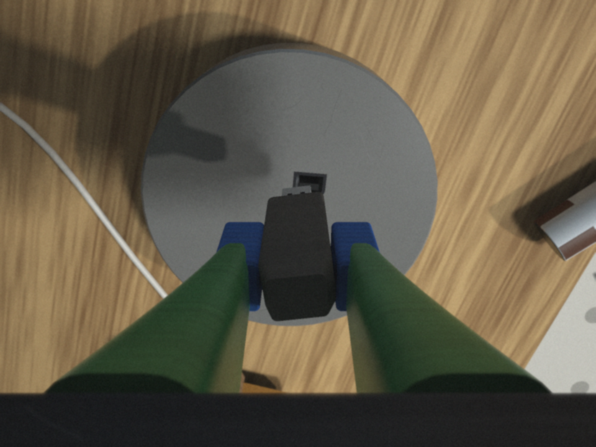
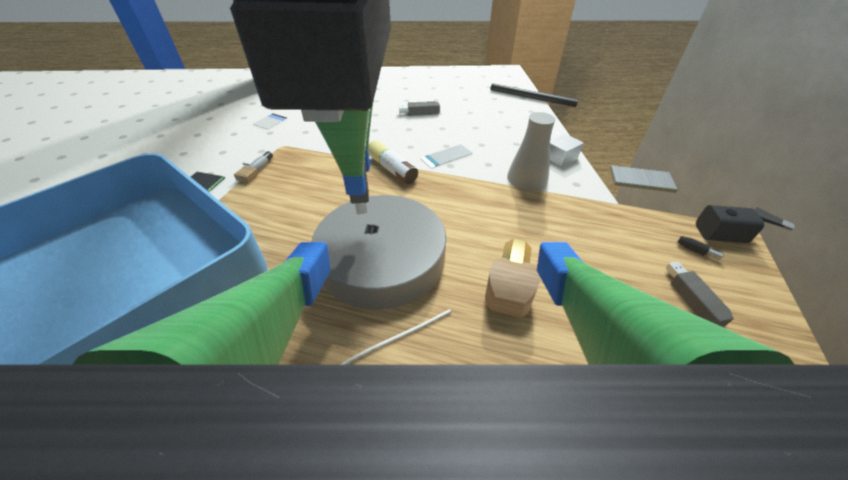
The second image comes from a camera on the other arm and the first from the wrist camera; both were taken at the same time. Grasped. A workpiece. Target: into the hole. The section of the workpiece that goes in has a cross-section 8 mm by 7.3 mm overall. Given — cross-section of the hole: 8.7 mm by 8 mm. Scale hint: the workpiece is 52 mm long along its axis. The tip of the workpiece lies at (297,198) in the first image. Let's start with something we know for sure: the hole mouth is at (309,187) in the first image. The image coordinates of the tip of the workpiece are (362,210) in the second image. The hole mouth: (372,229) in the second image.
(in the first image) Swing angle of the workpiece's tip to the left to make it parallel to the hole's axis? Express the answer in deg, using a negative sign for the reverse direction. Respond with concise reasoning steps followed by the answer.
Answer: Tip at (297,198)
50 mm back along its center line: (297,292)
If it were straight, that would be at (297,292)
The difference has a component of 0.0 px to the right
At about 5.13 px/mm, that's 0.0 / 5.13 = 0.0 mm
Its rear end leans asin(0.0 / 50) = 0° that way
=> 0
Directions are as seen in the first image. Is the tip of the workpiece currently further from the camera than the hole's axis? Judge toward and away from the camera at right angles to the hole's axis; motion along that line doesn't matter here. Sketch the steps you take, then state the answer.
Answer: The first image: tip at (297,198), hole at (309,187)
The second image: tip at (362,210), hole at (372,229)
Let g be the gap along the axis, d the offset away from the first image's camera, and s the offset to the right in the first image
s ≈ -3.5 mm
In the first image it looks 3.0 mm out along the axis: 0.34 g + 0.94 d + 0.03 s = 3.0
In the second image it looks 13.9 mm out along the axis: 0.74 g - 0.11 d + 0.67 s = 13.9
Solving: g = 21.3 mm, d = -4.4 mm
=> No
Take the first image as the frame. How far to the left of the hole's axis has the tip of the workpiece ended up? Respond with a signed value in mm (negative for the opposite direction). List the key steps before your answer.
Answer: Tip at (297,198), hole at (309,187)
Gap along the axis ≈ 21.3 mm
Pushed straight in, it lands at (297,174)
Its miss has a component of 10.7 px to the left
Scale that way ≈ 3.06 px/mm
Offset = 10.7 / 3.06 = 3.5 mm
=> 3.5
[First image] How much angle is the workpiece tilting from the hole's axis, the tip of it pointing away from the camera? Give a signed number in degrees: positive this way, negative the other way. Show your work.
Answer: Tip at (297,198)
50 mm back along its center line: (297,292)
If it were straight, that would be at (297,292)
The difference has a component of 0.0 px nearer to the camera
At about 4.39 px/mm, that's 0.0 / 4.39 = 0.0 mm
Its rear end leans asin(0.0 / 50) = 0° that way
=> 0
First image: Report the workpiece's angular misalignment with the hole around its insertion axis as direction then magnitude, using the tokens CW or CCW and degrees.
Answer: CCW 12
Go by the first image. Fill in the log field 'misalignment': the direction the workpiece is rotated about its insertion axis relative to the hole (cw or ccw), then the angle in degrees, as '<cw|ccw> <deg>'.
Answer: ccw 12
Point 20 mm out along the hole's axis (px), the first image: (310,210)
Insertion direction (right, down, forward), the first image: [0.00, -0.41, 0.91]
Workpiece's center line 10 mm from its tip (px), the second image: (360,199)
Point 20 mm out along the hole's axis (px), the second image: (369,208)
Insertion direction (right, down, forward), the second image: [-0.02, 0.71, 0.71]
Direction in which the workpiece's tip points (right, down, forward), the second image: [-0.02, 0.71, 0.71]
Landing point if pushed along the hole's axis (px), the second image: (365,232)
